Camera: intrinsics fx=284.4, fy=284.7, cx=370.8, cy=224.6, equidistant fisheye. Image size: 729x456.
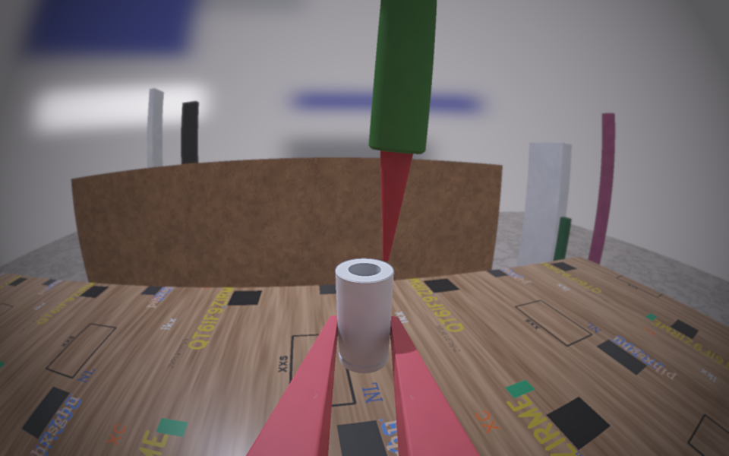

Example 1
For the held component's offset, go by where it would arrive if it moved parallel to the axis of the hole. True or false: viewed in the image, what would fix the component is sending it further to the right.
False
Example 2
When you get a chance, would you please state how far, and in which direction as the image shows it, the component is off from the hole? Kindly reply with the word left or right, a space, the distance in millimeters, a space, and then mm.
right 7.6 mm
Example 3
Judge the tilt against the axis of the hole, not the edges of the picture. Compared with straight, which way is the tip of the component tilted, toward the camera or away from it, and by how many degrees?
Away from the camera, 4°
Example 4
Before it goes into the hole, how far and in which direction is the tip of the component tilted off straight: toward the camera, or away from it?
4° away from the camera
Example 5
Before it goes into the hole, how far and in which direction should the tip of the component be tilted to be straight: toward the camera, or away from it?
4° toward the camera
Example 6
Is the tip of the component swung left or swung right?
It's swung left.
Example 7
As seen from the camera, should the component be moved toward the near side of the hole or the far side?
far
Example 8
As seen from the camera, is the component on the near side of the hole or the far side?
near
